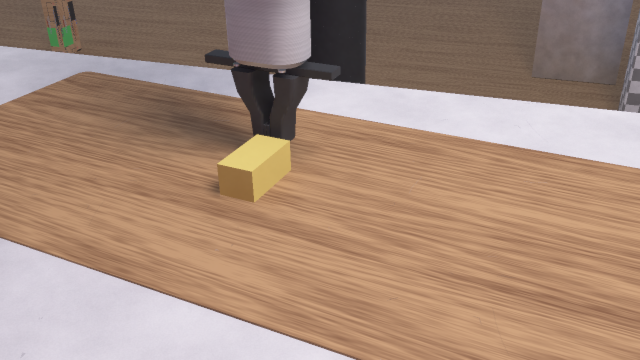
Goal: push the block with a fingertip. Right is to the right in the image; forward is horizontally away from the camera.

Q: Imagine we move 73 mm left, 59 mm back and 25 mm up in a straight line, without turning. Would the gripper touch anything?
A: Yes.
